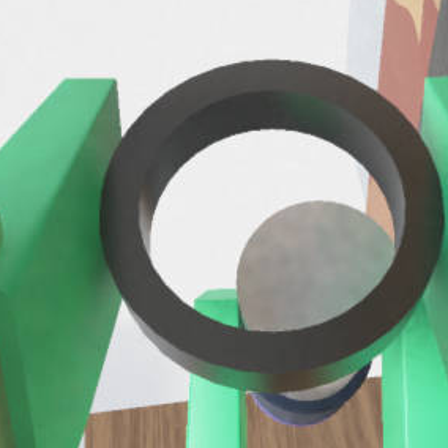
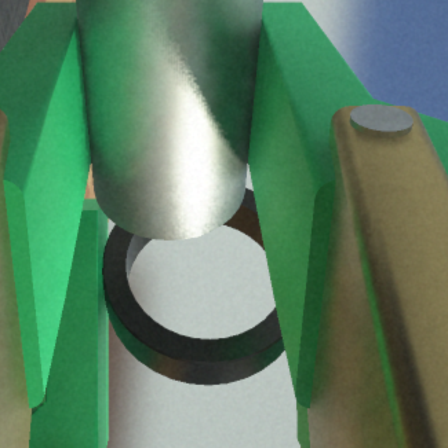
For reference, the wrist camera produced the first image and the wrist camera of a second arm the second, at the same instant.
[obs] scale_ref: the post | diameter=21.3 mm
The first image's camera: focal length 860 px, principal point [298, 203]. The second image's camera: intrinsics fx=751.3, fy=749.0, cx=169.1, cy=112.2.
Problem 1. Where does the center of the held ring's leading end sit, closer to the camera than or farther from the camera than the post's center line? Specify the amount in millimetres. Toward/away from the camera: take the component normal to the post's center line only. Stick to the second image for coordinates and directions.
1.2 mm farther
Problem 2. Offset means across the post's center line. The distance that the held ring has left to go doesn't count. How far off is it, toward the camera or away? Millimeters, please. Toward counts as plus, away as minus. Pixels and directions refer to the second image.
-1.2 mm
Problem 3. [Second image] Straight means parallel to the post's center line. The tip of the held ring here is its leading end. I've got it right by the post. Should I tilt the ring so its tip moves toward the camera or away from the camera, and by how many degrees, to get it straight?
Tip away from the camera, 8.2°
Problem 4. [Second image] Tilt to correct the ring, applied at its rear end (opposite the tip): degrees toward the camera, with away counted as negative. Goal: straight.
8.2°
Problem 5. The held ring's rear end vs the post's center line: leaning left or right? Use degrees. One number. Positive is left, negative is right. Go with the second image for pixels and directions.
0.8
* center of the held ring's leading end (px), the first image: [272, 235]
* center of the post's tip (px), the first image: [320, 281]
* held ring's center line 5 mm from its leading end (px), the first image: [272, 216]
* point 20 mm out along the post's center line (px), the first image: [329, 242]
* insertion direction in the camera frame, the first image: [-0.02, 0.29, 0.96]
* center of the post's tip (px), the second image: [169, 181]
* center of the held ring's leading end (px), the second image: [206, 262]
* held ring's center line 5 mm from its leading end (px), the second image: [204, 278]
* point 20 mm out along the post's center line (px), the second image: [169, 269]
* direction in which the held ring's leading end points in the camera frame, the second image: [0.01, -0.66, -0.75]
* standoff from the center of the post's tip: 19.5 mm
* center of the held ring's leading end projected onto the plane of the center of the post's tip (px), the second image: [210, 176]
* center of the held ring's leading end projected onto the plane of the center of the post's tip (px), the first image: [274, 275]
